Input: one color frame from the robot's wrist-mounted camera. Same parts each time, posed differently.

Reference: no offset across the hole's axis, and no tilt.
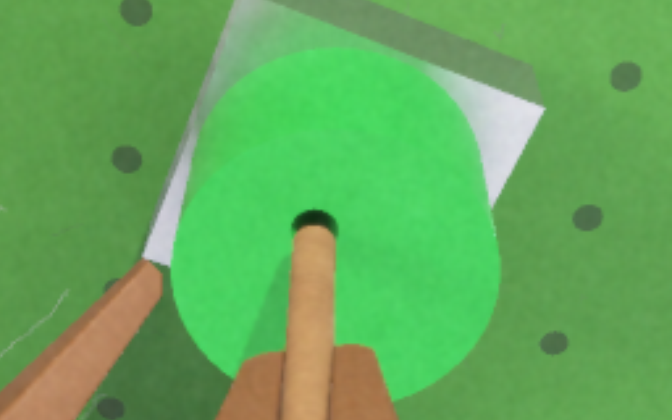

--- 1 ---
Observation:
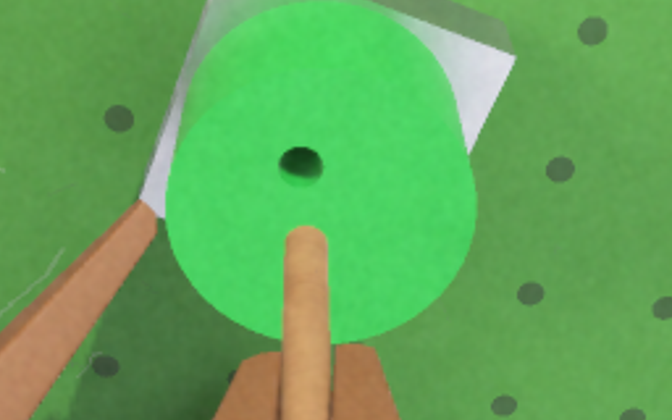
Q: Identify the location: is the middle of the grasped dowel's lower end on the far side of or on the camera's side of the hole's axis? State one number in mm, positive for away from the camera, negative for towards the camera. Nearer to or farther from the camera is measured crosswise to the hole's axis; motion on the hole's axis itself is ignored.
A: 2

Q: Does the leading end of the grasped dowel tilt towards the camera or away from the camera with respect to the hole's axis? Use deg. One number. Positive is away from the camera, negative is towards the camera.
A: -1
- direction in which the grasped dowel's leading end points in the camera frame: [-0.03, -0.53, 0.85]

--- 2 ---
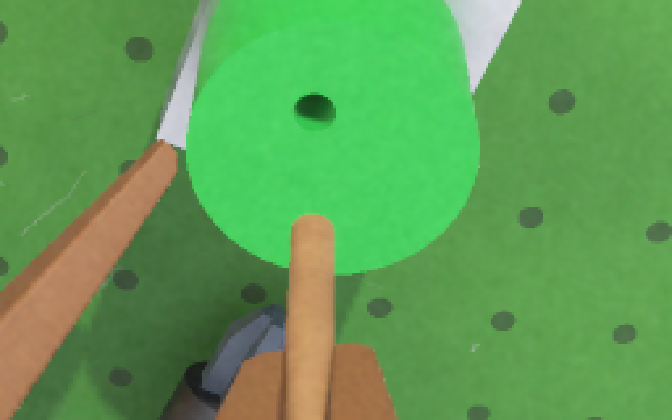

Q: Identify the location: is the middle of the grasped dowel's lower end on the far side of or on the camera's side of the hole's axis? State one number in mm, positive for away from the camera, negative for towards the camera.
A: 0

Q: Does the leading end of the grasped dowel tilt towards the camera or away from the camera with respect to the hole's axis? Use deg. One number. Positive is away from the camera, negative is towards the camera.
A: 0
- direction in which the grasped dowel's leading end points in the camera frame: [-0.01, -0.59, 0.81]

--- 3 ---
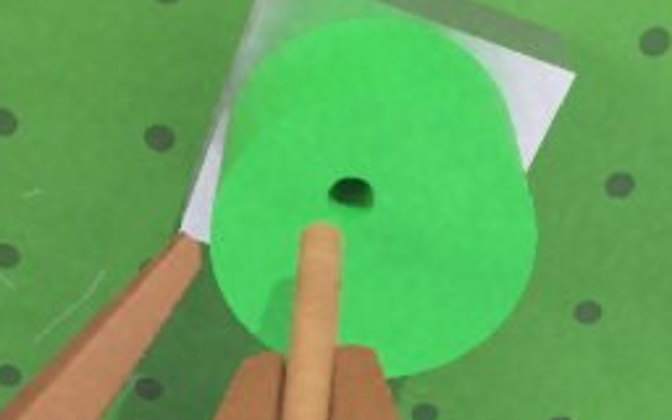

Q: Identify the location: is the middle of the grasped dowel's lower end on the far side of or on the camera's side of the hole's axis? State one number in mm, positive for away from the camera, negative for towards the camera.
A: 2

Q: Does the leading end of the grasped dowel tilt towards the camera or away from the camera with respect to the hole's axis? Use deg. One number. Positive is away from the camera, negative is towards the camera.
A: -1
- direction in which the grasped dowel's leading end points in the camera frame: [0.02, -0.54, 0.84]

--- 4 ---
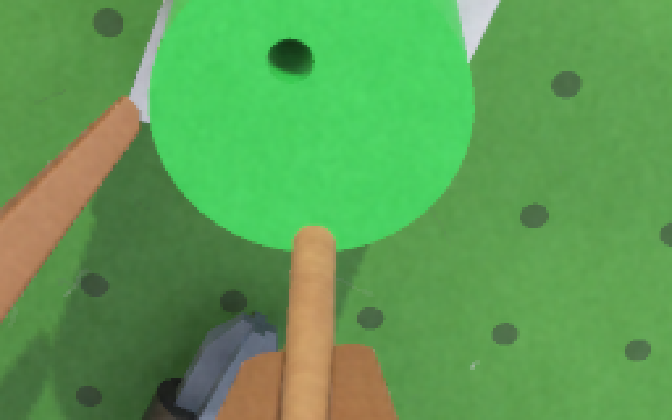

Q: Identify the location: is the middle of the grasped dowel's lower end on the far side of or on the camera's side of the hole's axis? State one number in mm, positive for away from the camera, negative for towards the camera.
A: 16

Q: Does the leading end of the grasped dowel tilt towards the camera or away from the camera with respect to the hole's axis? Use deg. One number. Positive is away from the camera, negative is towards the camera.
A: 0
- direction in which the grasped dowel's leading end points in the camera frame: [0.00, -0.53, 0.85]
